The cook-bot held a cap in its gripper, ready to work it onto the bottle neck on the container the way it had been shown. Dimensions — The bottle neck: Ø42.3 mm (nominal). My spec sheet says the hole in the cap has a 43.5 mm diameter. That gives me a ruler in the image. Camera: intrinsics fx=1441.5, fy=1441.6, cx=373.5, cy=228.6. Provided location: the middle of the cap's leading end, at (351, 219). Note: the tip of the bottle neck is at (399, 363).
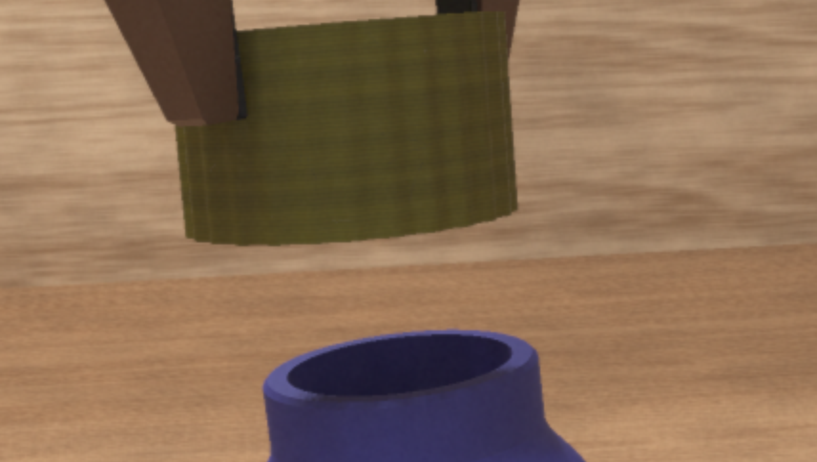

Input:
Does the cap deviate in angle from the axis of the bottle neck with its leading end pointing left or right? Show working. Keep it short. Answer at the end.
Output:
Leading end at (351, 219)
20 mm back along its center line: (340, 83)
If it were straight, that would be at (335, 83)
The difference has a component of 5.5 px right
At about 6.9 px/mm, that's 5.5 / 6.9 = 0.8 mm
Its rear end leans asin(0.8 / 20) = 2° that way, so its leading end points left
Answer: Left
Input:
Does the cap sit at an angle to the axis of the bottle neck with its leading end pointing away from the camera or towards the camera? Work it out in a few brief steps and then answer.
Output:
If it were straight, the cap would be seen about 82° from end-on
It's seen about 83° from end-on
Its rear end leans 83 - 82 = 1° away from the camera, so its leading end points towards the camera
Answer: Towards
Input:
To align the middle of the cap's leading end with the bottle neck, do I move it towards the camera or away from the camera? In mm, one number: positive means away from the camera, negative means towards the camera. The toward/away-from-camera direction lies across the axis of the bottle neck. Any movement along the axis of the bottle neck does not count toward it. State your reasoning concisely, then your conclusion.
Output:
Leading end at (351, 219), bottle neck at (399, 363)
Gap along the axis ≈ 23.5 mm
Pushed straight on, it lands at (370, 374)
Its miss has a component of 7.6 px towards the camera
Scale that way ≈ 1.65 px/mm
Offset = 7.6 / 1.65 = 4.6 mm
Answer: 4.6
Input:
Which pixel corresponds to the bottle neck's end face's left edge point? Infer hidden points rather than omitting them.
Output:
(267, 379)
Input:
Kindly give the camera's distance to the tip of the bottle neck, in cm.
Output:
22.1 cm
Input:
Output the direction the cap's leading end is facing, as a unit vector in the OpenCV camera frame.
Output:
[0.08, 0.99, 0.13]
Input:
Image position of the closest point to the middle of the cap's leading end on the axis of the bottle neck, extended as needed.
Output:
(381, 211)
